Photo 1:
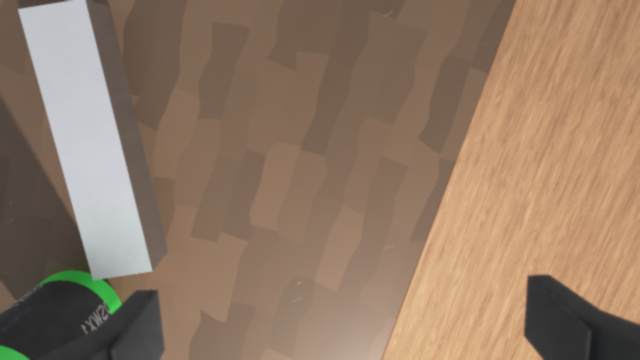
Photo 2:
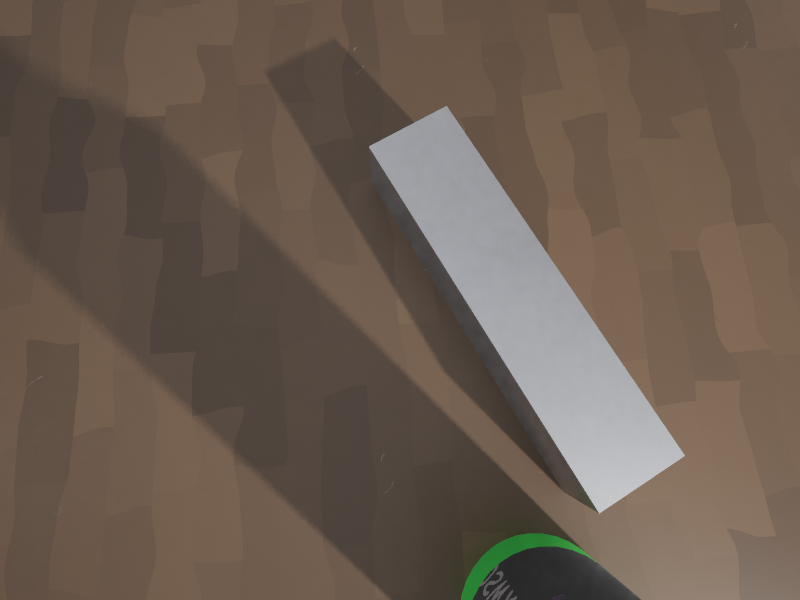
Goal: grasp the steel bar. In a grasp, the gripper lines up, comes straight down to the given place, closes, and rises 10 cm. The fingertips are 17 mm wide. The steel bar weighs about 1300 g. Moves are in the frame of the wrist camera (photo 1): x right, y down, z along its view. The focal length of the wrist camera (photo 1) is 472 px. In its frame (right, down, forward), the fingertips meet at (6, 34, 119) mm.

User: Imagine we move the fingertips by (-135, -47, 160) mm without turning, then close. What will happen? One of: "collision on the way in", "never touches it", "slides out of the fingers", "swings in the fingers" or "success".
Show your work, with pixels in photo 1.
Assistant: Open fingertips: (23, 160) and (179, 154)
Their height above the table: 12 mm
Way in: clear.
The fingers overlap it by 19 mm from their tips.
Width at the pads: 36 mm
Once gripped, the pads press on it about 5° from head-on.
Weight: about 1300 g
Center of mass: (101, 144), 8 mm horizontally from the middle of where it's gripped
The pads can hold that.
Answer: success

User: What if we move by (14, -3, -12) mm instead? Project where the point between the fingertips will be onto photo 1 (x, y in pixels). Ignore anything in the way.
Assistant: (407, 315)

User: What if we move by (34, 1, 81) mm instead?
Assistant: (414, 260)

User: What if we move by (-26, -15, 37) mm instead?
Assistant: (260, 234)

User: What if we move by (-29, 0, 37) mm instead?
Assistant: (252, 281)

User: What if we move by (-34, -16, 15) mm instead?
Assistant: (222, 243)
